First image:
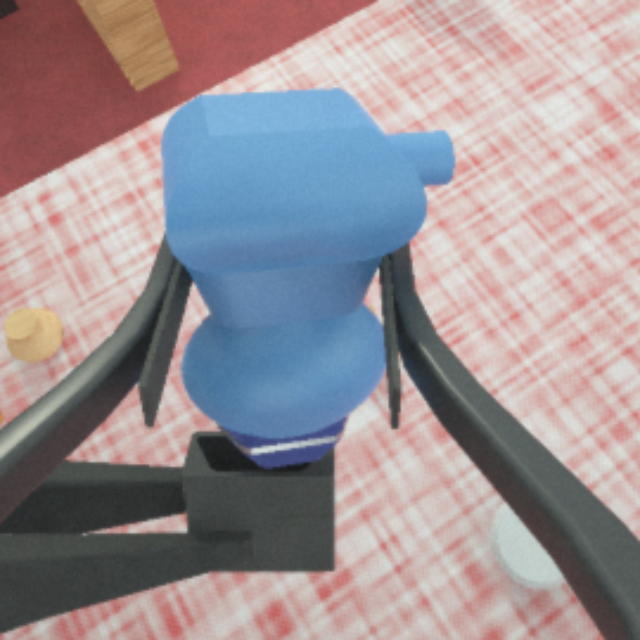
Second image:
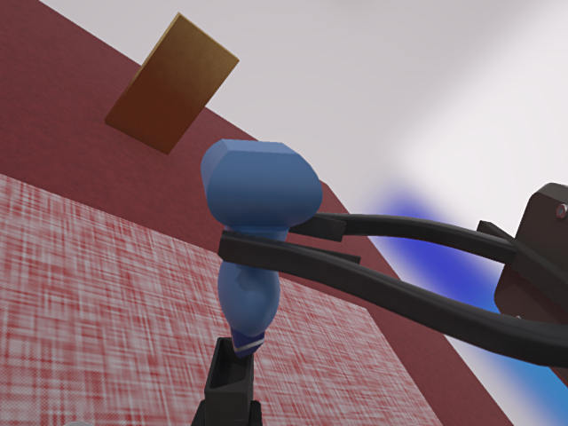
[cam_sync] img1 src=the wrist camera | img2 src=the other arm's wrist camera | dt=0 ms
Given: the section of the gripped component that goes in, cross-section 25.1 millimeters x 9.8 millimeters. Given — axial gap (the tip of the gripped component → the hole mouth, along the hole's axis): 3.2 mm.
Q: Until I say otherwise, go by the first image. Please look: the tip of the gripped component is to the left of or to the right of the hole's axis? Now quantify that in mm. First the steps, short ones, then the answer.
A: Tip at [289, 452], hole at [260, 452]
Gap along the axis ≈ 3.2 mm
Pushed straight in, it lands at [290, 465]
Its miss has a component of 29.0 px right
Scale that way ≈ 5.41 px/mm
Offset = 29.0 / 5.41 = 5.4 mm
Final answer: Right, 5.4 mm

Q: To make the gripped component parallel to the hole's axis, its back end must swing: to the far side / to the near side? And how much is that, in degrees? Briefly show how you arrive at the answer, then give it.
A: Tip at [289, 452]
50 mm back along its center line: [283, 201]
If it were straight, that would be at [280, 194]
The difference has a component of 6.9 px to the near side
At about 2.35 px/mm, that's 6.9 / 2.35 = 2.9 mm
Its back end leans asin(2.9 / 50) = 3° that way, so its tip points to the far side
Final answer: Far side, 3 degrees

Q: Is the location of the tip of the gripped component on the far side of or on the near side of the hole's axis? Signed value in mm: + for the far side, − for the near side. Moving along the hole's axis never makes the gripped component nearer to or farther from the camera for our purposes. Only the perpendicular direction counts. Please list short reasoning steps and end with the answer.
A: The first image: tip at [289, 452], hole at [260, 452]
The second image: tip at [244, 343], hole at [231, 362]
Let g be the gap along the axis, d the offset away from the first image's camera, and s the offset to the right in the first image
s ≈ 5.4 mm
In the first image it looks -0.3 mm out along the axis: 0.77 g + 0.64 d - 0.02 s = -0.3
In the second image it looks 4.2 mm across the axis (right is positive): -1.0 d + 0.01 s = 4.2
Solving: g = 3.2 mm, d = -4.1 mm
Final answer: -4.1

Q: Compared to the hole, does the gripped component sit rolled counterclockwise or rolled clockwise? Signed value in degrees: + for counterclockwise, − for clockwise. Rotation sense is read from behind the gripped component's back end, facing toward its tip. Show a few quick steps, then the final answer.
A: Across its tip, its midline runs from [247, 458] to [331, 445]
Matched to the hole, that would run from [247, 451] to [332, 452]
So it's rolled about 13° counterclockwise
Final answer: +13
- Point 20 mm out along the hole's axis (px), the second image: [231, 305]
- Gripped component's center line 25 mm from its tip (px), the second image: [249, 272]
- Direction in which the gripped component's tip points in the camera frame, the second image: [-0.09, 0.96, 0.28]
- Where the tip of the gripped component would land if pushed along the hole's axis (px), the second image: [244, 351]

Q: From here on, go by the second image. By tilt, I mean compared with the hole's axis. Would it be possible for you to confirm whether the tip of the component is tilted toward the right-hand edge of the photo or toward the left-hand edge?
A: It is tilted toward the left-hand edge.

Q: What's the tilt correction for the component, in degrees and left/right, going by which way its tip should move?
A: 3° right
